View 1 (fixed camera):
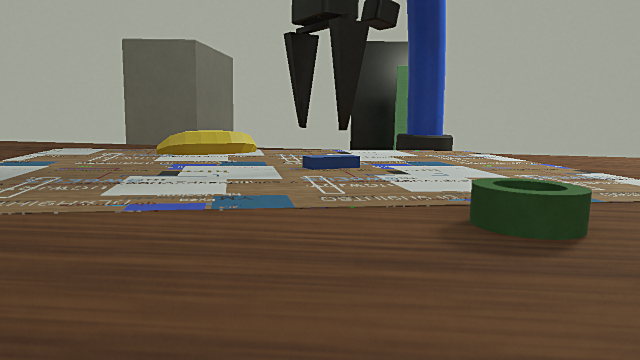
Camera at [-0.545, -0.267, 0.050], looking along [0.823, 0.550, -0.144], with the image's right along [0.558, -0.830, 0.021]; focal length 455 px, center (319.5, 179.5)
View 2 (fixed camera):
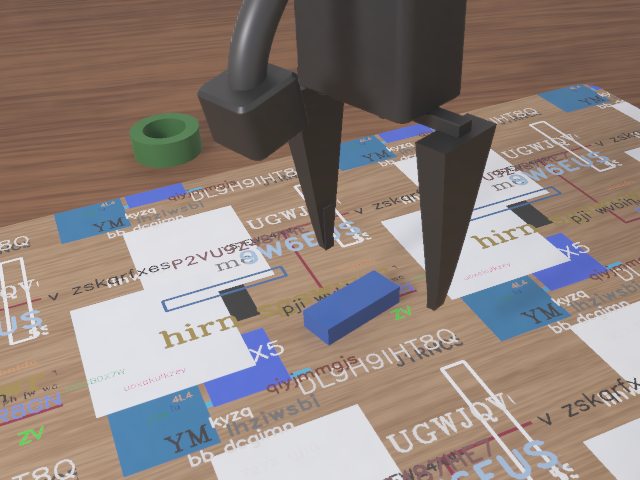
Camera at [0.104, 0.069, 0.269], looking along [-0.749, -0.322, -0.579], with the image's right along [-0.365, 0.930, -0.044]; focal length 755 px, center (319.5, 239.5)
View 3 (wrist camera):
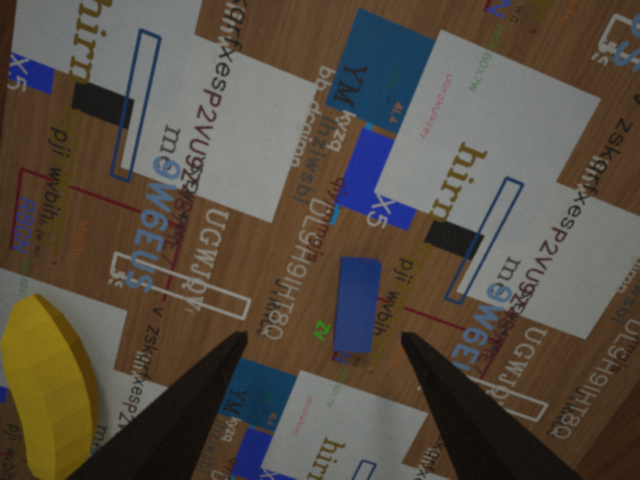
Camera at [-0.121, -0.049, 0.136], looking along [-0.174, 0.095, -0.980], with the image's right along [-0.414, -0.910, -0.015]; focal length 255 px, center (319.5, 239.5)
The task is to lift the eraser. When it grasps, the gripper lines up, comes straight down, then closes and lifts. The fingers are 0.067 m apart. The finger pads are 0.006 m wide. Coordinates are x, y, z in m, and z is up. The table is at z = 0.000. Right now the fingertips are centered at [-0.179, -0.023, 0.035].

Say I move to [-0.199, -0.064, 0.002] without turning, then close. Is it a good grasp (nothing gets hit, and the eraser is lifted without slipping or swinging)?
No
